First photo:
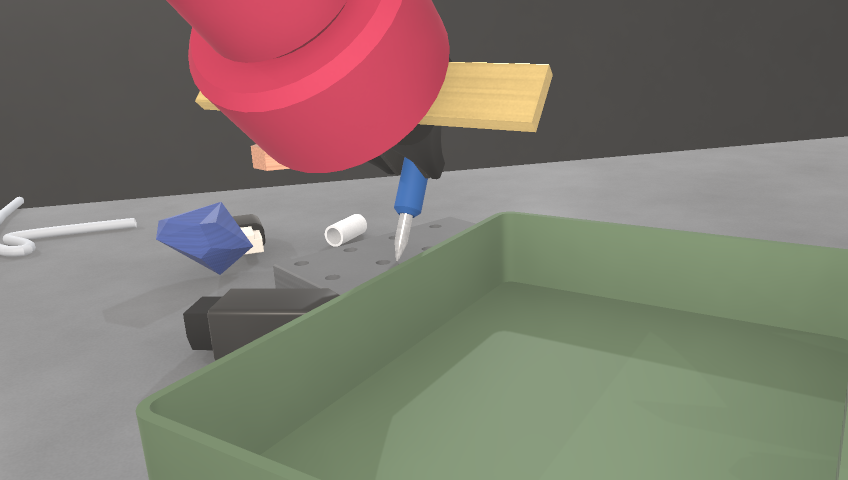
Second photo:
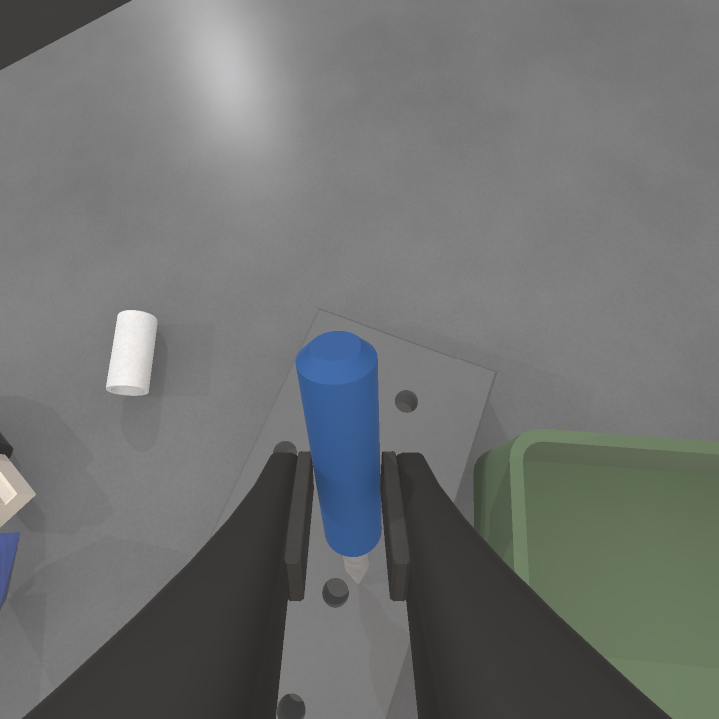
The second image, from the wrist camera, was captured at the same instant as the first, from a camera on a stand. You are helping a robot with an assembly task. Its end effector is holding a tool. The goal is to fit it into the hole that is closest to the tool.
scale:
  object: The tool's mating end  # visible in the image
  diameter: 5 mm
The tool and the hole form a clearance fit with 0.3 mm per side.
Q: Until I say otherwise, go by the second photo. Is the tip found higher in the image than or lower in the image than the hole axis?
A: higher

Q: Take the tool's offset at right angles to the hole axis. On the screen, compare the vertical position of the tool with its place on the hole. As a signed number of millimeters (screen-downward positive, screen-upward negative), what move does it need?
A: +2.0 mm
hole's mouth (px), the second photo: (335, 592)
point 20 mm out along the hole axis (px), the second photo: (327, 613)
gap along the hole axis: 0.4 mm
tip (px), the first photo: (397, 261)
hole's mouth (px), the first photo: (383, 262)

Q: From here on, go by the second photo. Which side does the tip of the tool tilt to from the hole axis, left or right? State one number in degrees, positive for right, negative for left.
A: 2
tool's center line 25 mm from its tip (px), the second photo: (351, 513)
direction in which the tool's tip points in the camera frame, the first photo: [-0.19, 0.96, -0.22]
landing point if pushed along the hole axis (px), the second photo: (358, 582)
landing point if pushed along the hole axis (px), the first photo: (397, 262)
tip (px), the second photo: (358, 582)

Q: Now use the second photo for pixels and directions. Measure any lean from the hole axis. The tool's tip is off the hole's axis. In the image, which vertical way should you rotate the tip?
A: Up

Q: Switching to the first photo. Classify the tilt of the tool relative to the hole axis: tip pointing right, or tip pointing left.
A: left

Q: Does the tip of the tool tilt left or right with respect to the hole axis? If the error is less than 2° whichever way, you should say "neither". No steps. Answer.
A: left
